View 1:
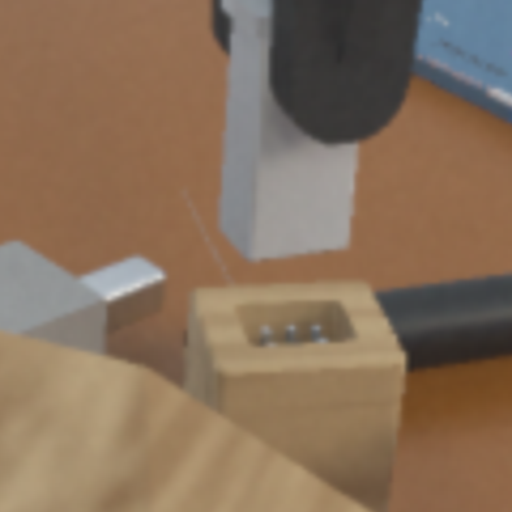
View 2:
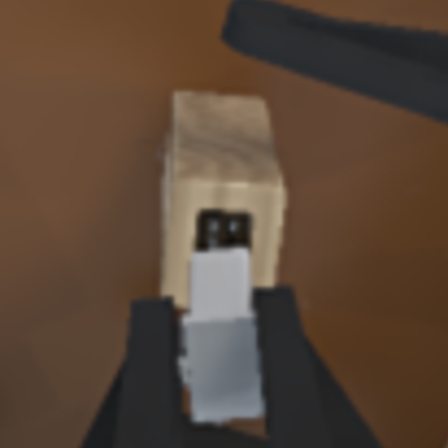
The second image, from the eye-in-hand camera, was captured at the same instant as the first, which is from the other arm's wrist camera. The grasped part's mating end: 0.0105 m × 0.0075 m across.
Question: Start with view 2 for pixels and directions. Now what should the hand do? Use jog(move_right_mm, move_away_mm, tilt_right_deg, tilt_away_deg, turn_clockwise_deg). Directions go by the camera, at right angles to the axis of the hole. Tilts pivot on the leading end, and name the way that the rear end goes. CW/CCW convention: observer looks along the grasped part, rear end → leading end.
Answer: jog(0.4, -1.9, 1, 0, 11)
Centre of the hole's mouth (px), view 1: [295, 322]
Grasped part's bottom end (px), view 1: [283, 238]
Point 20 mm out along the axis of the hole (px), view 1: [312, 135]
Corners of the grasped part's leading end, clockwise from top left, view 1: [216, 227], [316, 214], [350, 249], [246, 264]
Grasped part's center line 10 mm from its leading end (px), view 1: [290, 142]
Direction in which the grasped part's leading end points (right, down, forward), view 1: [-0.06, 0.93, 0.35]
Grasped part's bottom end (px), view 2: [222, 288]
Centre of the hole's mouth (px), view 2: [222, 247]
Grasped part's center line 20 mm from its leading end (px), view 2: [223, 353]
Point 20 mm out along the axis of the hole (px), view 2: [227, 307]
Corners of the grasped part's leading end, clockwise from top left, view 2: [189, 251], [248, 246], [255, 323], [197, 328]
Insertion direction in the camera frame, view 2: [-0.03, -0.21, 0.98]
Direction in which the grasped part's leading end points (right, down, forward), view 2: [0.00, -0.20, 0.98]
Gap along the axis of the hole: 9.3 mm
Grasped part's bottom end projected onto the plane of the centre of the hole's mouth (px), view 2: [220, 261]
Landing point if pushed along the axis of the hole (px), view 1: [275, 323]
